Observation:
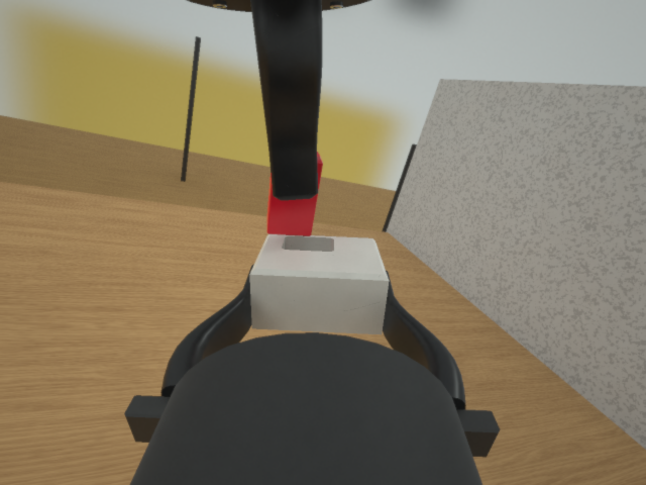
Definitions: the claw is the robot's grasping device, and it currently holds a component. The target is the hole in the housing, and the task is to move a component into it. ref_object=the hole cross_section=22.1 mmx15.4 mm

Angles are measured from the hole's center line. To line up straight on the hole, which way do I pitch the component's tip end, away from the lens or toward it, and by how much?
Toward the lens, 10°
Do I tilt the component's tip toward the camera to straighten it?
Yes.
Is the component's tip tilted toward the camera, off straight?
No.
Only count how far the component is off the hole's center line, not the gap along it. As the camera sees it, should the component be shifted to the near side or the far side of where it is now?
the near side
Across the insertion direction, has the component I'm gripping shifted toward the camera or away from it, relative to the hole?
It has shifted away from the camera.
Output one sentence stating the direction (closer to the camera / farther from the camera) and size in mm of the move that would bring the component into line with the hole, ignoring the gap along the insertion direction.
Move it 3.6 mm closer to the camera.
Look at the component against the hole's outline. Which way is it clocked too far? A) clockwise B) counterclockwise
B
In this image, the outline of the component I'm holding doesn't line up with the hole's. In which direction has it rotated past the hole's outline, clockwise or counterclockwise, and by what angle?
Counterclockwise, 10°.
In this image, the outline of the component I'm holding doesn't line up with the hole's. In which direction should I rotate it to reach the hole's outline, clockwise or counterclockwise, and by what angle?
Clockwise, 10°.
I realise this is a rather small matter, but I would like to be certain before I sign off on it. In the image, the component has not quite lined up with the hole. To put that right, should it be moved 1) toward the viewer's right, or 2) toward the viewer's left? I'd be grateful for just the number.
1
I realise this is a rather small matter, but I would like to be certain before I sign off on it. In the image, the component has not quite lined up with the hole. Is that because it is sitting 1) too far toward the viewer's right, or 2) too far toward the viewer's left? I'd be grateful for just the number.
2
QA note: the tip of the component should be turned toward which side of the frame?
Right
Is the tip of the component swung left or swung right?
It's swung left.
